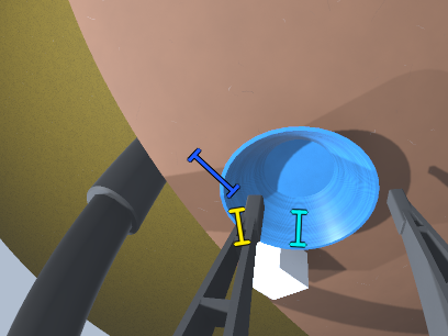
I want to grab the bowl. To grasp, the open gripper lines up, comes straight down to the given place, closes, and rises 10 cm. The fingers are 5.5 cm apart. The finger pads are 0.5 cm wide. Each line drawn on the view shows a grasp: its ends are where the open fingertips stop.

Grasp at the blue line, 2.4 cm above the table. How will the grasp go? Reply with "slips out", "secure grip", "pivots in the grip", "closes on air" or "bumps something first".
bumps something first
